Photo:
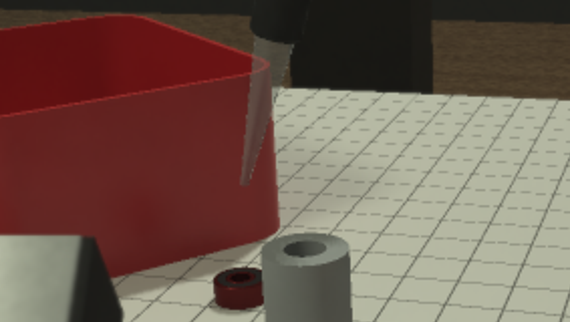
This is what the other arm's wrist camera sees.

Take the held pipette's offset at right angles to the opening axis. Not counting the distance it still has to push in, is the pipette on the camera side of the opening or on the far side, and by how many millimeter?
On the far side, 8.3 mm.
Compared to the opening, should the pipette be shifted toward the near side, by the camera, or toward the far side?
Toward the near side, 8.3 mm.
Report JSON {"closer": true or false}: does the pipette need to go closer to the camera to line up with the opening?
{"closer": true}
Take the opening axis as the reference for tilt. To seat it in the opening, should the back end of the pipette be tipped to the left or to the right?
left
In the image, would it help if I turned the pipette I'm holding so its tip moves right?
Yes
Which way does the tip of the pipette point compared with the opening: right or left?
Left
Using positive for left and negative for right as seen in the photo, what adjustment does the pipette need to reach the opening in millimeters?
-12.4 mm
